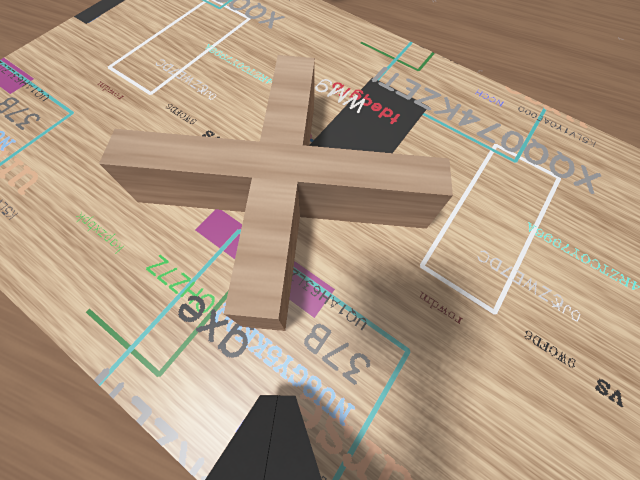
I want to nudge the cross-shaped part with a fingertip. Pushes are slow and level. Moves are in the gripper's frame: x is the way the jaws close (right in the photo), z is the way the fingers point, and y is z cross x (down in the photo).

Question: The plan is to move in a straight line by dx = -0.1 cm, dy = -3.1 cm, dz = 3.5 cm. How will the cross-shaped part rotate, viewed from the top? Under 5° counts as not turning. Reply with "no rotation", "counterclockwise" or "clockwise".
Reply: no rotation

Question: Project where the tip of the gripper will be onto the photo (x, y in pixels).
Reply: (283, 265)

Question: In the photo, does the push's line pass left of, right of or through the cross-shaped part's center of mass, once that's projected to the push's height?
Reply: Through it
